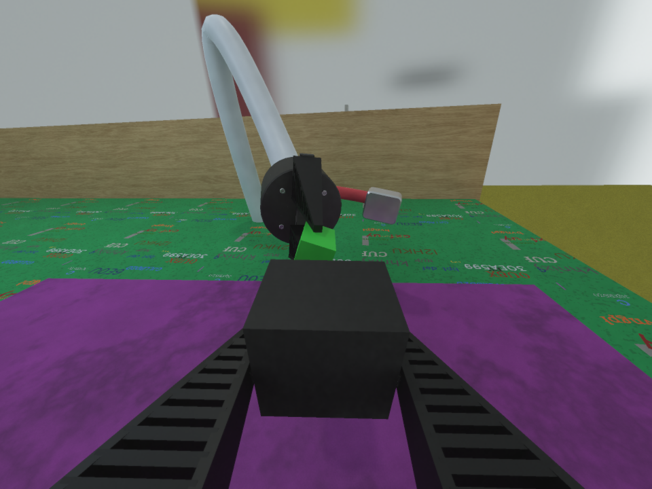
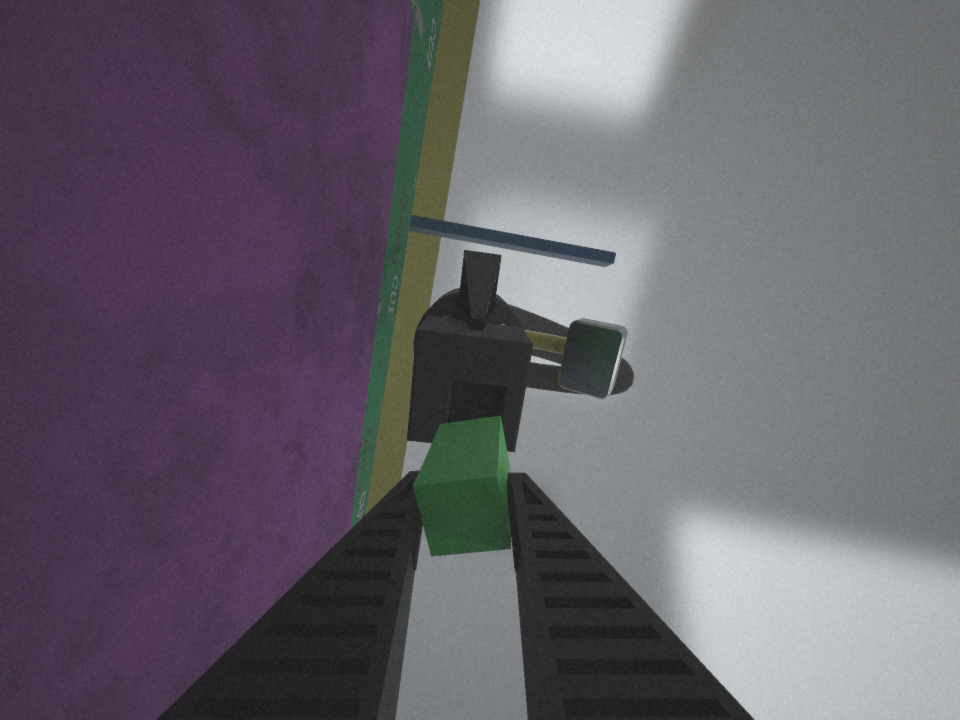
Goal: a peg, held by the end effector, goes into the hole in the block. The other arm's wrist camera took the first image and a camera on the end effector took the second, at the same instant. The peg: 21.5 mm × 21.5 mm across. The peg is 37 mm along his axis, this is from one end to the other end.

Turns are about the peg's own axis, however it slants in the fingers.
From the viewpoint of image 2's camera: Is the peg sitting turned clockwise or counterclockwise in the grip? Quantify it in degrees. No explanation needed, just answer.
Counterclockwise, 12°
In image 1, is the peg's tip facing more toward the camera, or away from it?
Toward
